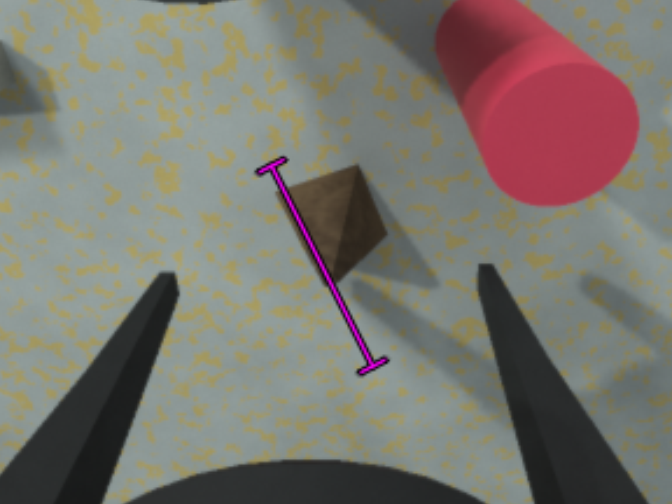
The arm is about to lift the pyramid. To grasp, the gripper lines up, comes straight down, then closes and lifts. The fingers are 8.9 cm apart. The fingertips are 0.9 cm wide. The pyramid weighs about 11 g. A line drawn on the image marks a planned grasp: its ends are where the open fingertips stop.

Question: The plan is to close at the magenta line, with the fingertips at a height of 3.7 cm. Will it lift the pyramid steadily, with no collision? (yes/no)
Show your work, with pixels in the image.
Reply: Open fingertips: [271, 165] and [372, 366]
Way in: clear.
The fingers overlap it by 0.4 cm from their tips.
Width at the pads: 0.6 cm
Once gripped, the pads press on it about 20° from head-on.
Weight: about 11 g
Center of mass: [331, 230], 0.0 cm horizontally from the middle of where it's gripped
The pads can hold that.
Answer: yes
